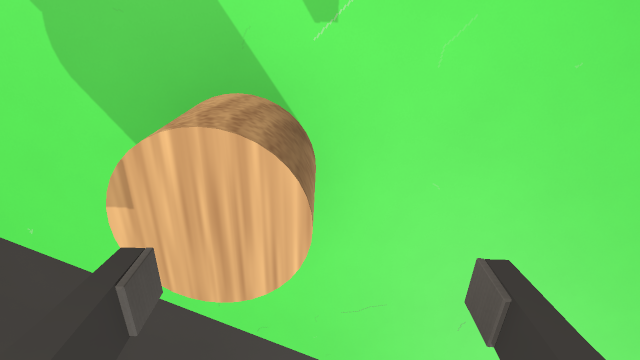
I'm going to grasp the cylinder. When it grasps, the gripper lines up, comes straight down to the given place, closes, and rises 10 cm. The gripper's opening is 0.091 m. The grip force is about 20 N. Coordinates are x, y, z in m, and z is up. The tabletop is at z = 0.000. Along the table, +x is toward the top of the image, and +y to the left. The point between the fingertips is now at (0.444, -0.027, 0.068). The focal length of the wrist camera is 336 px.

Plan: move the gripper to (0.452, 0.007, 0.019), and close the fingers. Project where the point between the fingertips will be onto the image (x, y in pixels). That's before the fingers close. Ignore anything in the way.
(237, 179)

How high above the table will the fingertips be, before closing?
0.019 m

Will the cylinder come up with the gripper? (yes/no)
yes
